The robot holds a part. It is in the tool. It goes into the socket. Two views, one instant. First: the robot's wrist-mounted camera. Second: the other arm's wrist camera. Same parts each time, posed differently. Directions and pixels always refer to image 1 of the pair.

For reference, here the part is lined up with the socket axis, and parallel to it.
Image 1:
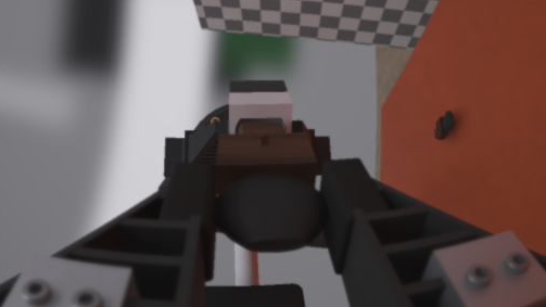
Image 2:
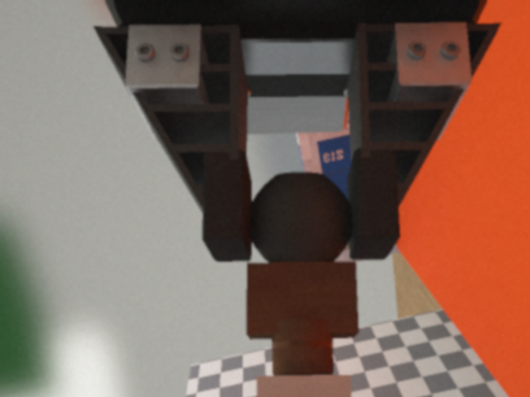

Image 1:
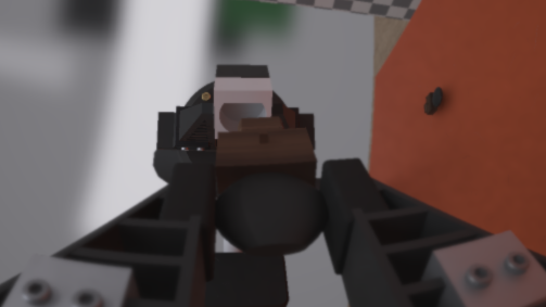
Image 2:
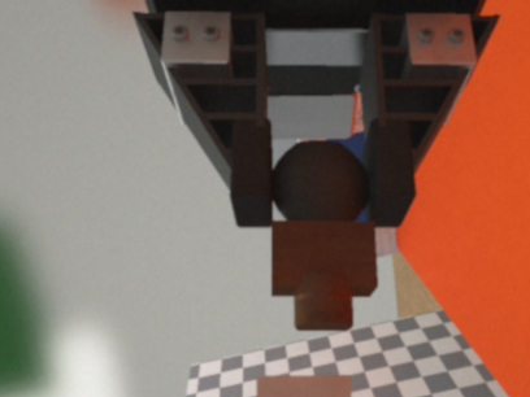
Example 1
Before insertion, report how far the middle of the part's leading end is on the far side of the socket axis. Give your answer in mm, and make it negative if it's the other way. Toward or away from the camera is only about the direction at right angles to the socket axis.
-2.1
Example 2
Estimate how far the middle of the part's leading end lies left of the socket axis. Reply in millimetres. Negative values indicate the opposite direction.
-5.5
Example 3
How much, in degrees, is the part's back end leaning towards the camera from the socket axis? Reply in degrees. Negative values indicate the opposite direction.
2
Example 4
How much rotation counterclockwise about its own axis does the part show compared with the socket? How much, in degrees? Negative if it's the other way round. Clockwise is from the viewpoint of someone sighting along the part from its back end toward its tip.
3
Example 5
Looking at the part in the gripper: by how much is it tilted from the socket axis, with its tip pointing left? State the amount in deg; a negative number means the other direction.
0
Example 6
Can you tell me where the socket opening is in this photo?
[242, 115]

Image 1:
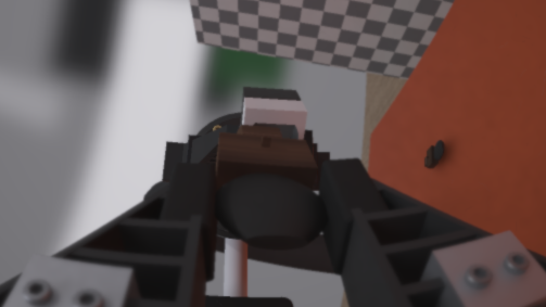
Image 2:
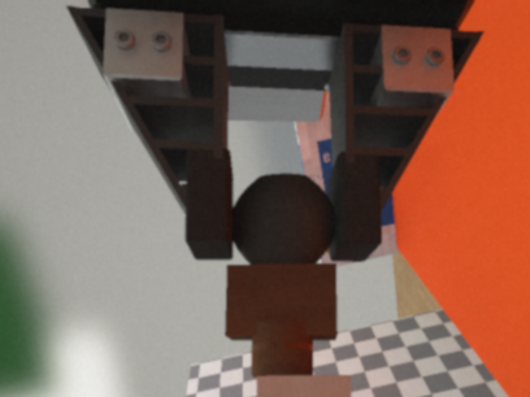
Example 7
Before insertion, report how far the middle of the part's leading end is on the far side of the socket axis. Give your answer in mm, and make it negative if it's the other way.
-1.5
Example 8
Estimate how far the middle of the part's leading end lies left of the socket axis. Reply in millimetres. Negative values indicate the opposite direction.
4.6
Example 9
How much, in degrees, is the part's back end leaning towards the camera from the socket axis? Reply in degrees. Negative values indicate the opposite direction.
0
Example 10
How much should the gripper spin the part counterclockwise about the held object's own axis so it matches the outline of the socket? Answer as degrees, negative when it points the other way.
3
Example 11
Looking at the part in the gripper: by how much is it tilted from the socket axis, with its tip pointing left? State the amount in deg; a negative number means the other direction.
1
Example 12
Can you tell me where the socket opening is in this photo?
[273, 138]

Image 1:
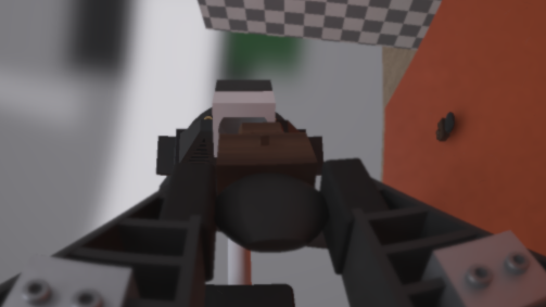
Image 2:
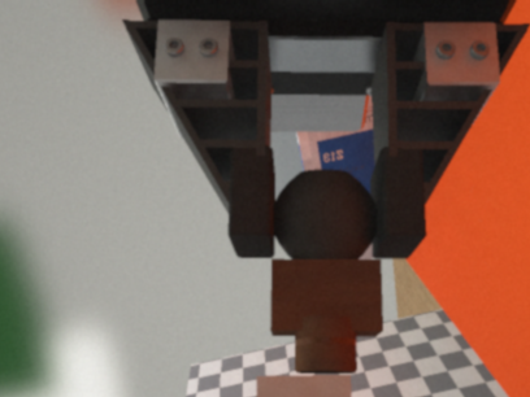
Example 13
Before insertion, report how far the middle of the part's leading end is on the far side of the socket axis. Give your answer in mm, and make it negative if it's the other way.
0.4
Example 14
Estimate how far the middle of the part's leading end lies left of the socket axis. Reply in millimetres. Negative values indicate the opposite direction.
-5.3
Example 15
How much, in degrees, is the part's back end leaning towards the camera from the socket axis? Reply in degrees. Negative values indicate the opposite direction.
0
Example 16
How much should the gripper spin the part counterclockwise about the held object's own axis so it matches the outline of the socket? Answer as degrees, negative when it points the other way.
0
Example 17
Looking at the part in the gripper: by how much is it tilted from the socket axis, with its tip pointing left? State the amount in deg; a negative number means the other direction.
1
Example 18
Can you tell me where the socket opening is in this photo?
[243, 131]

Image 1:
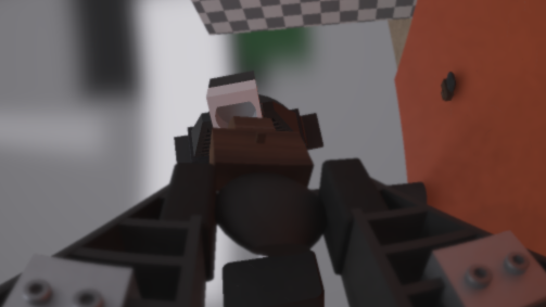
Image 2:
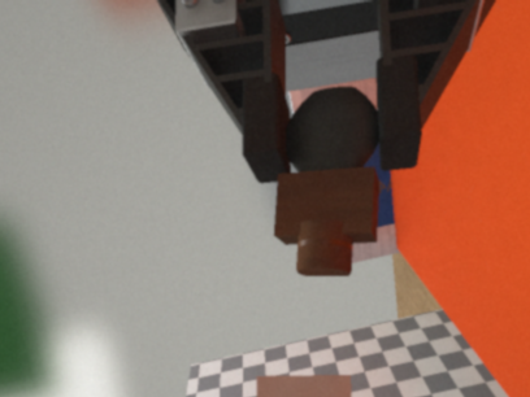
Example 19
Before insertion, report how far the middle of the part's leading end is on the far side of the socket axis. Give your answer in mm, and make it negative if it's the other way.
-8.2
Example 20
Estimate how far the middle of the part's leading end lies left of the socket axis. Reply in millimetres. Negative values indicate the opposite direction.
-4.7
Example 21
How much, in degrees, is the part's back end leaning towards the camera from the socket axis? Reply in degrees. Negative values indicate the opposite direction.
-4
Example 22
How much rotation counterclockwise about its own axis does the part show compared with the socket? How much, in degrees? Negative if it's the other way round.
-18
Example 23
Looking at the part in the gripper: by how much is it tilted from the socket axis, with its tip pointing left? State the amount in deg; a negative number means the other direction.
5
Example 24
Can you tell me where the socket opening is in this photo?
[236, 115]
